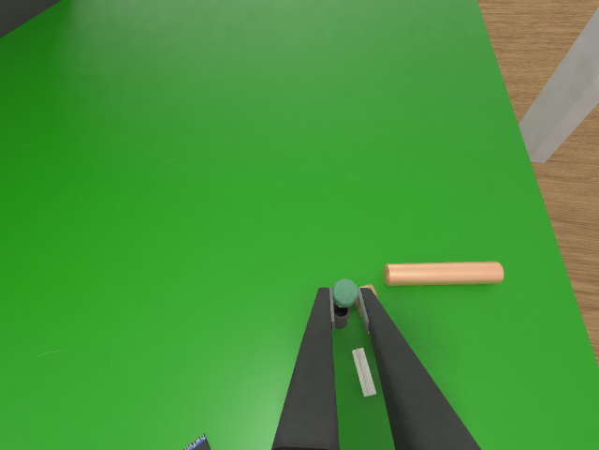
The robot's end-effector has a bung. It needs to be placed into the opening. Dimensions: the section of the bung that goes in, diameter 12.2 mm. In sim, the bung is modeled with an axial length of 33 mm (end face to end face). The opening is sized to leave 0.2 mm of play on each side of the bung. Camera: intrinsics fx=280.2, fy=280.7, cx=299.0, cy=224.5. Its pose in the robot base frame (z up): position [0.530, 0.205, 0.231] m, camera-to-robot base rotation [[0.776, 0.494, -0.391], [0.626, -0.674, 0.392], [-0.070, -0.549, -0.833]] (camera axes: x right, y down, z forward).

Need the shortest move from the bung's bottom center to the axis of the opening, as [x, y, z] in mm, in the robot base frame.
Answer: [0.0, 0.0, 0.0]
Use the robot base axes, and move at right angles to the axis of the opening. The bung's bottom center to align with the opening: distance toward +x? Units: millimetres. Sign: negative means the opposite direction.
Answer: 0
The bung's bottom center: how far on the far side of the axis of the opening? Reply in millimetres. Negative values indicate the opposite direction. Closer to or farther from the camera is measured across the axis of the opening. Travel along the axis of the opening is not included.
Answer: 0
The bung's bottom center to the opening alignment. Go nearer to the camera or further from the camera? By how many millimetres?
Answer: 0 mm
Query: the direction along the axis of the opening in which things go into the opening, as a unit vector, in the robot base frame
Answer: [0.00, 0.00, -1.00]
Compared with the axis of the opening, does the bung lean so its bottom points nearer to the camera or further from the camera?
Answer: Further
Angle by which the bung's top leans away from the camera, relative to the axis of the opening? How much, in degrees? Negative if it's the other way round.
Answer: -8
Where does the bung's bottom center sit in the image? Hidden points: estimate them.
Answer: x=342, y=300
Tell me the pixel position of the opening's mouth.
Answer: x=340, y=308
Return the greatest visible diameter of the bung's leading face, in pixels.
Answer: 15 px
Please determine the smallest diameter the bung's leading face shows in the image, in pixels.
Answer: 14 px
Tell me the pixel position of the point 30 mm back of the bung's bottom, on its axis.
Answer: x=345, y=292
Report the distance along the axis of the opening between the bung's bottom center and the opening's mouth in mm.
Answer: Hard to tell from this far: roughly 2 to 28 mm. A closer look would help.
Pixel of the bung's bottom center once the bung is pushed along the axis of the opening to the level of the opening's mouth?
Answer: x=340, y=309
